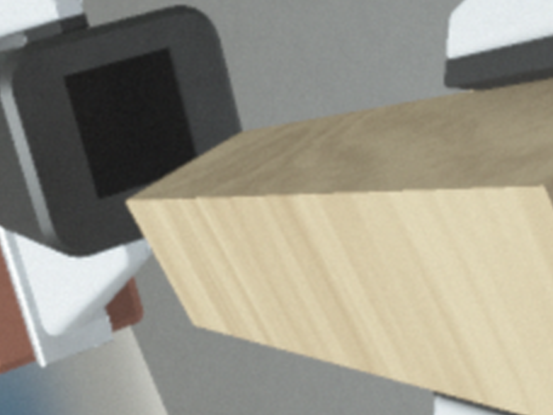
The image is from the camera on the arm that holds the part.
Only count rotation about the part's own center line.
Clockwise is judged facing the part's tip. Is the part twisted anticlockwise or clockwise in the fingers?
clockwise
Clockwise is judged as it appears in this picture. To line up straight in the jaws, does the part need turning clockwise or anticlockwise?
clockwise
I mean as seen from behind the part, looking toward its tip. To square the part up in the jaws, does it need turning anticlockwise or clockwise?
clockwise
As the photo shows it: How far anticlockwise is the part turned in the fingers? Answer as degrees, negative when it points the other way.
31
